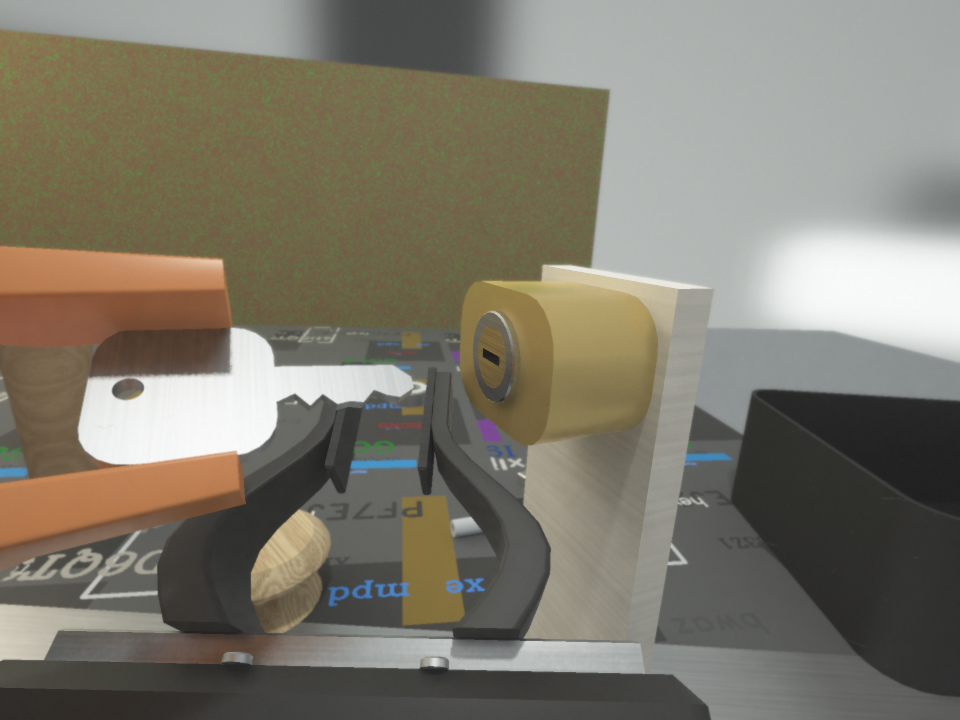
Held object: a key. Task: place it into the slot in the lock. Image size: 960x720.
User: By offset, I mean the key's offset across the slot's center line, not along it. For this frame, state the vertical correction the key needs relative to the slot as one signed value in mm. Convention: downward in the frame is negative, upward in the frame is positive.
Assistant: +4 mm
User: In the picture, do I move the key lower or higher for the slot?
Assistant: Move it higher in the picture.
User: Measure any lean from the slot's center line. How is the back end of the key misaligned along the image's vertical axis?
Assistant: Tilted up
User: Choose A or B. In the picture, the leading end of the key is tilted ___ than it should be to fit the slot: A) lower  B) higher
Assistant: A
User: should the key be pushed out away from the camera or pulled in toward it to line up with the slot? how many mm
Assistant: pushed out away from the camera, 13 mm
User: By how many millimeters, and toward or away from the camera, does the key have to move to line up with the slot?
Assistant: 13 mm away from the camera.
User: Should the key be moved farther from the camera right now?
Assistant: Yes
